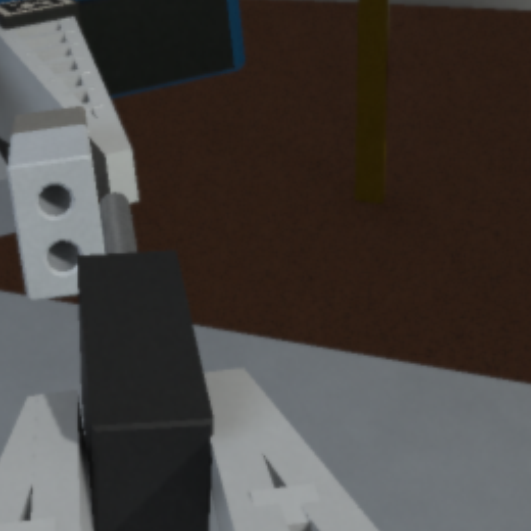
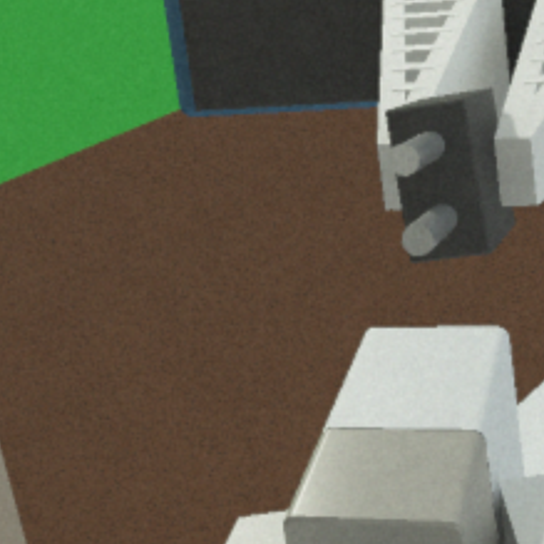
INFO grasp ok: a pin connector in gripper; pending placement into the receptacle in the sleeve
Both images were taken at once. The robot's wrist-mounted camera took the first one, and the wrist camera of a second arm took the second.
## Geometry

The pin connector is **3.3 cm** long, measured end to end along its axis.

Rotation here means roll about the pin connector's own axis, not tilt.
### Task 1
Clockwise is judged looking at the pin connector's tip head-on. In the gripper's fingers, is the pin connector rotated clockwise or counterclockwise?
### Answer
Counterclockwise
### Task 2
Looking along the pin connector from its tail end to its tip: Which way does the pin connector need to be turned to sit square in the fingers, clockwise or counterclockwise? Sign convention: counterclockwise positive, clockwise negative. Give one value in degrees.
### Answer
6
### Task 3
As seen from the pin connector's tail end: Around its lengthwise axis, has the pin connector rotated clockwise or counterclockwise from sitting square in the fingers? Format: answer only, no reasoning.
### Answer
Clockwise
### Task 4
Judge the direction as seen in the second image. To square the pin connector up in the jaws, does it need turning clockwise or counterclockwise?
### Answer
Clockwise
